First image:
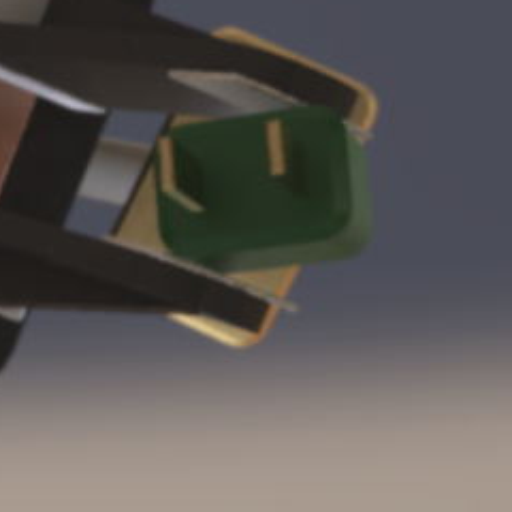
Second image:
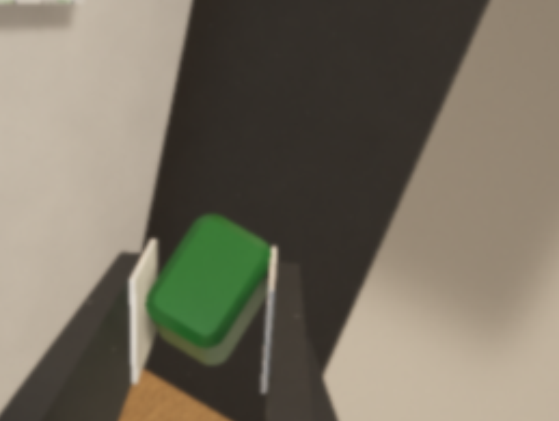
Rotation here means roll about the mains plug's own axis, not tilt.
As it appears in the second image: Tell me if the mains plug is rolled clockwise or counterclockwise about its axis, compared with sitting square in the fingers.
Clockwise

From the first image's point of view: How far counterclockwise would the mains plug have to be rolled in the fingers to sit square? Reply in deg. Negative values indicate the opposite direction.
-27

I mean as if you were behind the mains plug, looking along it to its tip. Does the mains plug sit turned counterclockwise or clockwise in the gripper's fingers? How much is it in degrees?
Clockwise, 27 deg

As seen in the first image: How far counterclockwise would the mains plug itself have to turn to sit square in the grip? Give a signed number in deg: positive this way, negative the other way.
-27
